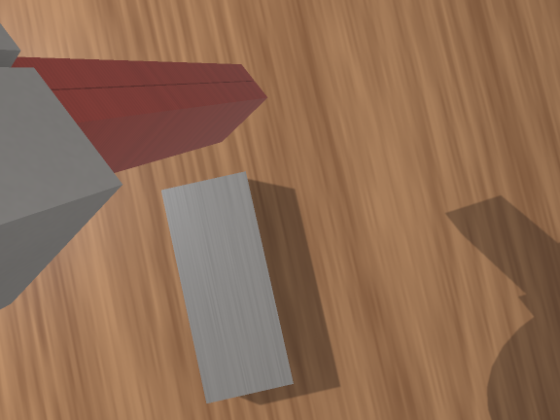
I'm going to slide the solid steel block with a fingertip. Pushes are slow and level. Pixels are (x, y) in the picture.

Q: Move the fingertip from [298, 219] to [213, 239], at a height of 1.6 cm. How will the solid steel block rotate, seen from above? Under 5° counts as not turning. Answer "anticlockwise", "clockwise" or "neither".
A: anticlockwise
